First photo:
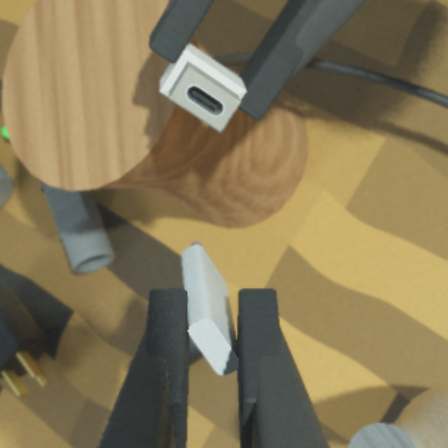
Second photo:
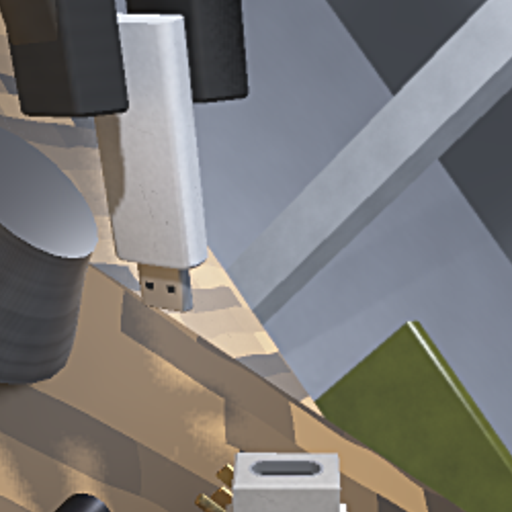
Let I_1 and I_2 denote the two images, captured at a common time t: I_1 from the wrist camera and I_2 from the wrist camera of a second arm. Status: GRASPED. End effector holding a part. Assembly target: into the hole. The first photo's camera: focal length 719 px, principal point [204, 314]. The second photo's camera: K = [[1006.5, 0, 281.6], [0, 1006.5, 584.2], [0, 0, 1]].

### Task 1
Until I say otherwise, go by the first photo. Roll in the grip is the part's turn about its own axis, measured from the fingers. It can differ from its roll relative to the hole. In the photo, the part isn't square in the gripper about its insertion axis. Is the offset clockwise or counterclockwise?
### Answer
Counterclockwise

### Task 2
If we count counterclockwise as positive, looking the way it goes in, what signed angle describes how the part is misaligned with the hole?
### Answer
-27°

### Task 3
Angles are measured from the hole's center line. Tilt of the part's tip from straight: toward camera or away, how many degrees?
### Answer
Toward, 4°

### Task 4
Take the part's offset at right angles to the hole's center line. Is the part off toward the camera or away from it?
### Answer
away

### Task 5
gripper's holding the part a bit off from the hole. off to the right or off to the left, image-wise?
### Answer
to the left

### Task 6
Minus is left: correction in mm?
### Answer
5.0 mm

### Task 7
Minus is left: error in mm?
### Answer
-5.0 mm
